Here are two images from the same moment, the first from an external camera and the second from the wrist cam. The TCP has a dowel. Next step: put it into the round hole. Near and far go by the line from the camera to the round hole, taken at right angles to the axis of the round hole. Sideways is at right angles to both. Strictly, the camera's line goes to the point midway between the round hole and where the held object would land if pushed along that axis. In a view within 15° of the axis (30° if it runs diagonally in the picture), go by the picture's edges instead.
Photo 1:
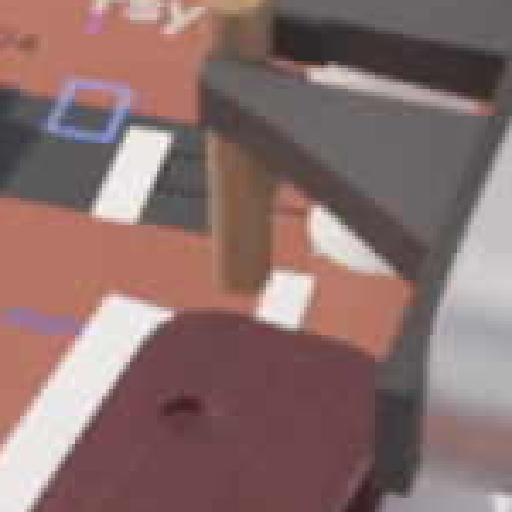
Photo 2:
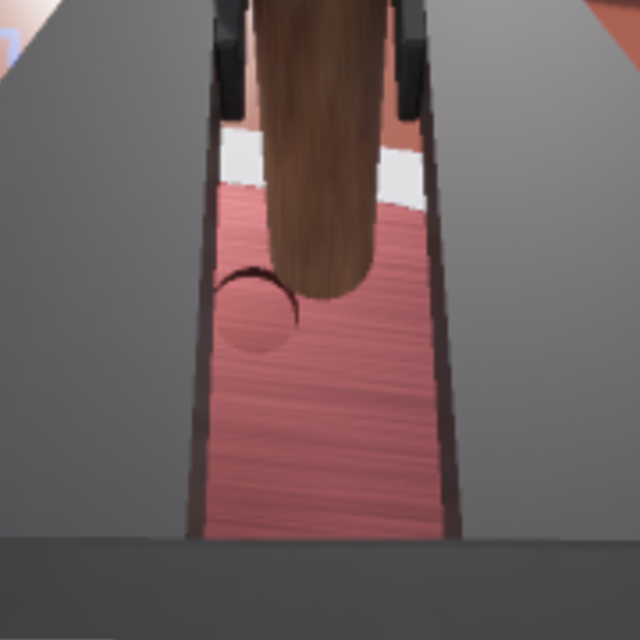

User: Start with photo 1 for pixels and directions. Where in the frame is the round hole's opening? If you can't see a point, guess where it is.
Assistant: (190,417)

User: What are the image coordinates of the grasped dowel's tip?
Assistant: (243,275)

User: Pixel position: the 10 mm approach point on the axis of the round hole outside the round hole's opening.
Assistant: (193,373)

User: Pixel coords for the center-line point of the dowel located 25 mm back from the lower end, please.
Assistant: (241,172)

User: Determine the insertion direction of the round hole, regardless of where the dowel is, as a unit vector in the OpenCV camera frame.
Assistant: [-0.01, 0.75, 0.66]

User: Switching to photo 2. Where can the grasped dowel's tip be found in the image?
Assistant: (321,252)

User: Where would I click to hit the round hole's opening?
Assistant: (255,309)

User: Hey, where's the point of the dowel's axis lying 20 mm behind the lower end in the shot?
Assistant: (320,152)

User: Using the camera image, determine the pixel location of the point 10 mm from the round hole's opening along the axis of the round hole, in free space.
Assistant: (267,275)

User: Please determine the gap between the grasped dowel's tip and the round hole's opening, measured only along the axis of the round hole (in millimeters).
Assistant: 32.0

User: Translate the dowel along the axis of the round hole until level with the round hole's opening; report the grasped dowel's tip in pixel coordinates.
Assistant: (273,369)

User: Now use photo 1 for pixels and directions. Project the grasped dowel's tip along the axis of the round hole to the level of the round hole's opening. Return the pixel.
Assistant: (232,419)

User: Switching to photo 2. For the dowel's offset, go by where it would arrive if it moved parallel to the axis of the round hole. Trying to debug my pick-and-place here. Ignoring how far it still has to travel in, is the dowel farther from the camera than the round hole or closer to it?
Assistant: Closer

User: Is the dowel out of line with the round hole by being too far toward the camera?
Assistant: Yes

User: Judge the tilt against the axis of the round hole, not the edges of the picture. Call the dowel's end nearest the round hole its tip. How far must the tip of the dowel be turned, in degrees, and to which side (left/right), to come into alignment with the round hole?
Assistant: 10 degrees, left

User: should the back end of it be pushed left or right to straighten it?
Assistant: right

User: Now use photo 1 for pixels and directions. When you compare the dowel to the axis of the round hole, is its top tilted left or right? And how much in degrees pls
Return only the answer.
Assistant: 3° left

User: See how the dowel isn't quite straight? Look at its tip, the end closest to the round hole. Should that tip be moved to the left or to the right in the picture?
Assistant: Left
